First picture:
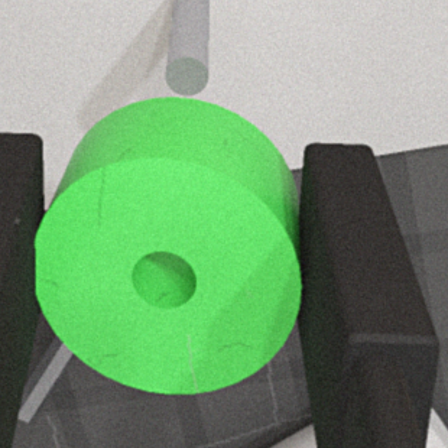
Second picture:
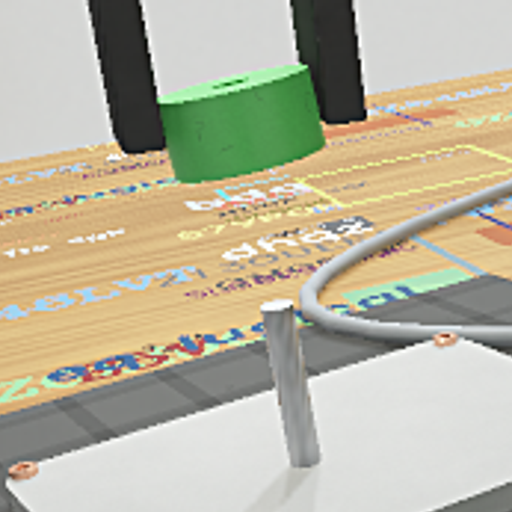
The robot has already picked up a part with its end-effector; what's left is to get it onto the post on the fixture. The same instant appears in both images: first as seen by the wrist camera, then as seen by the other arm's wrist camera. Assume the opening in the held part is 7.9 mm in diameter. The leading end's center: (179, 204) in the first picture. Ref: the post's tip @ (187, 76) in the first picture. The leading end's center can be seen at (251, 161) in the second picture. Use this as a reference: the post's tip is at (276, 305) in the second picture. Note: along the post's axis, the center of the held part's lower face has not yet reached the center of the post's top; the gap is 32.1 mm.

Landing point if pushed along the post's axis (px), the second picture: (278, 308)
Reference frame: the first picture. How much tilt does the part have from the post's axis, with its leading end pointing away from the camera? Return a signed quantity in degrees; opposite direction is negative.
2
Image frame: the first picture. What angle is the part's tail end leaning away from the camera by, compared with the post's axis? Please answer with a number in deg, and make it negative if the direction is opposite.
-2
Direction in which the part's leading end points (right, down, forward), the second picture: [0.20, 0.89, 0.40]
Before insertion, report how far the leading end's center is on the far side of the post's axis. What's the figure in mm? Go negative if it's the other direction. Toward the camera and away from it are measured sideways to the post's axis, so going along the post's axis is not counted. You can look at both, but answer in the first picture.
2.9
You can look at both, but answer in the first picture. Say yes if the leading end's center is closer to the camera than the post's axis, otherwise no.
No
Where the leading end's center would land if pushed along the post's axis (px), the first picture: (186, 91)
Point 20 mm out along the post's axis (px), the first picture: (183, 139)
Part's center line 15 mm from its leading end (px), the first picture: (165, 274)
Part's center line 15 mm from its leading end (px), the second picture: (231, 89)
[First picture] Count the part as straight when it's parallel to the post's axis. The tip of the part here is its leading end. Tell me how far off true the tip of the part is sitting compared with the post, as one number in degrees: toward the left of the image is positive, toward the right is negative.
-4°
